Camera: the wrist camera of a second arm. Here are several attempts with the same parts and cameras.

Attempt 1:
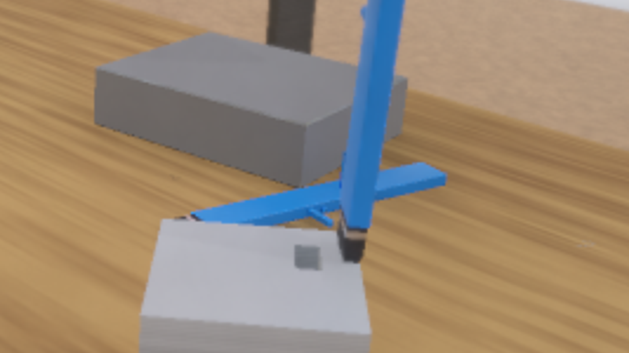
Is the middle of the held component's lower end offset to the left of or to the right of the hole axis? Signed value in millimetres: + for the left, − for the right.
-6.2
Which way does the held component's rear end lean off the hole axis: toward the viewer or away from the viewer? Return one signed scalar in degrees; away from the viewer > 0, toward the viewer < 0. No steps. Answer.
-2
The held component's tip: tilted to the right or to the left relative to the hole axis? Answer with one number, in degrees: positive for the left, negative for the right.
2
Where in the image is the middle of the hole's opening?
(307, 257)

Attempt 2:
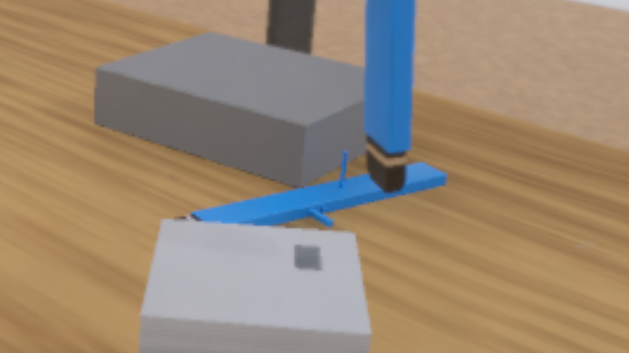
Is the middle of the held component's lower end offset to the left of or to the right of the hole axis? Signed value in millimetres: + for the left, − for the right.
-10.4
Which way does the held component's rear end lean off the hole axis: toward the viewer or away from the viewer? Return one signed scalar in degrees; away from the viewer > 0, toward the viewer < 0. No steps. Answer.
-2
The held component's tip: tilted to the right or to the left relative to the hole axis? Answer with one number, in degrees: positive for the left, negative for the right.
-5
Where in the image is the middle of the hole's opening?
(307, 257)

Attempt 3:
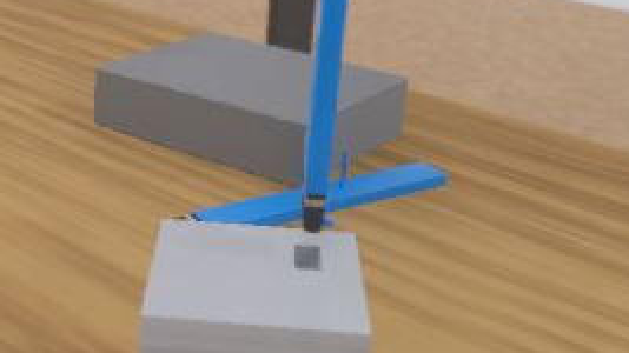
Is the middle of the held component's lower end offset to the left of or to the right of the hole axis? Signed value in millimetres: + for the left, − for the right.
0.0
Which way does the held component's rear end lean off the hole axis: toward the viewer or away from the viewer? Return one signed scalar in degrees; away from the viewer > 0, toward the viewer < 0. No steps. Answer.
0
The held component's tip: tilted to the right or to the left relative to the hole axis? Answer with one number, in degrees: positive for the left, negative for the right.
0
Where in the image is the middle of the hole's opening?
(307, 257)

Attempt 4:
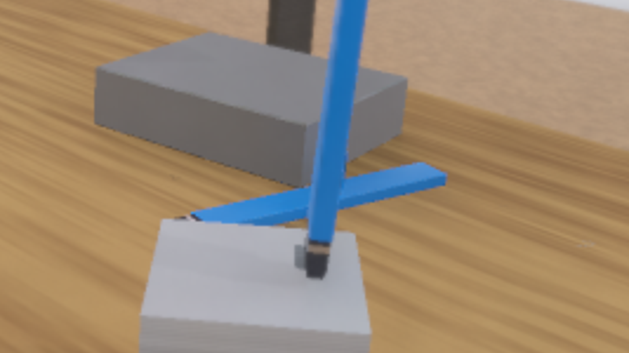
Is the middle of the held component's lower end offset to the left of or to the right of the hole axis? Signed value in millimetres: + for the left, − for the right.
-1.1
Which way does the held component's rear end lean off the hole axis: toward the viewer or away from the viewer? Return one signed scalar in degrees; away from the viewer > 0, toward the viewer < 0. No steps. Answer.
0
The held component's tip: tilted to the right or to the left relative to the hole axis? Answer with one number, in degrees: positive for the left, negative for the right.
2
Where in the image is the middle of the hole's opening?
(307, 257)

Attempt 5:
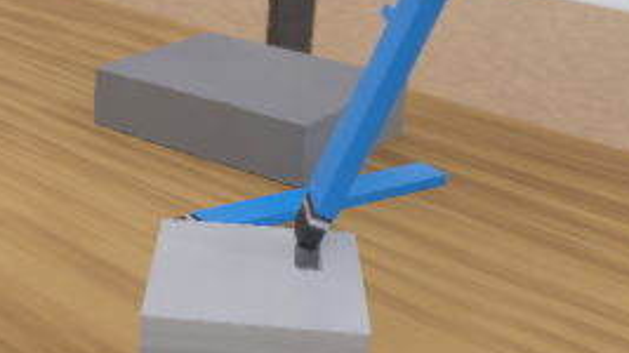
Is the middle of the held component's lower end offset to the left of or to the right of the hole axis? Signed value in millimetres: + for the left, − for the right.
1.1
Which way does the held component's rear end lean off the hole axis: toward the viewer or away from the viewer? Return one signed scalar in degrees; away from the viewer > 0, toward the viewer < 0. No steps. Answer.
0
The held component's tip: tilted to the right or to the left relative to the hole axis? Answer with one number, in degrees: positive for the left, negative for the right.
19
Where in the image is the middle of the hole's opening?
(307, 257)

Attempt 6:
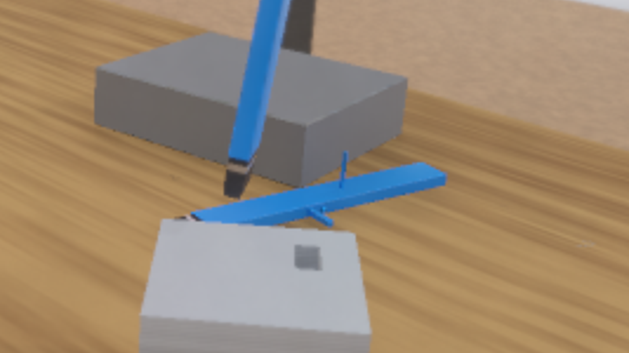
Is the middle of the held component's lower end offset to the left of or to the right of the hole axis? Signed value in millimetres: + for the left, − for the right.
12.2
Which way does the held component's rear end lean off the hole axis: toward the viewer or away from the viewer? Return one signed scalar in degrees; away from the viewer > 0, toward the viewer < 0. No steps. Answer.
3
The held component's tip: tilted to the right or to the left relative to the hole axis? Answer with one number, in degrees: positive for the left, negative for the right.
7
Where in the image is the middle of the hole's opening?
(307, 257)
